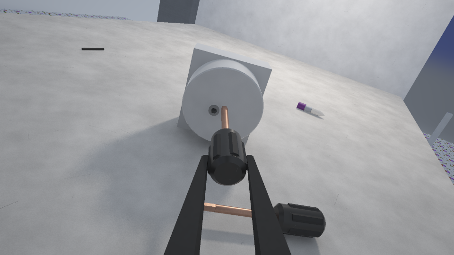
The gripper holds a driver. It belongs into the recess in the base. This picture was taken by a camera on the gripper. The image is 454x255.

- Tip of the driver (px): [224, 108]
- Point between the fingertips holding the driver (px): [227, 157]
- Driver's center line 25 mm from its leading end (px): [225, 119]
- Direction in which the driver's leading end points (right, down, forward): [-0.03, -0.45, 0.89]
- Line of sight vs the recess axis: 23.1 deg
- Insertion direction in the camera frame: [0.00, -0.44, 0.90]
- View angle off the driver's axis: 23.1 deg

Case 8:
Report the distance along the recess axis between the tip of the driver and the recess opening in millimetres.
Can't tell exactly from this far: roughly 18 to 48 mm. A closer look would settle it.
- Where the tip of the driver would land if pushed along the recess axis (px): [224, 98]

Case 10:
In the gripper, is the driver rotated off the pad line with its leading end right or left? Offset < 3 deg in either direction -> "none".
none

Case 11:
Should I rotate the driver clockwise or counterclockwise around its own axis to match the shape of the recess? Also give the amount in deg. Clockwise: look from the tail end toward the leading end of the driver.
Can't tell exactly from this view: probably between 50.0 deg clockwise and 8.0 deg clockwise. I'd look again from closer, or from another side.

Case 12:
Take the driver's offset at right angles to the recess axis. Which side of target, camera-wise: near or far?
Near.

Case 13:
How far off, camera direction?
15.1 mm too close to the camera.
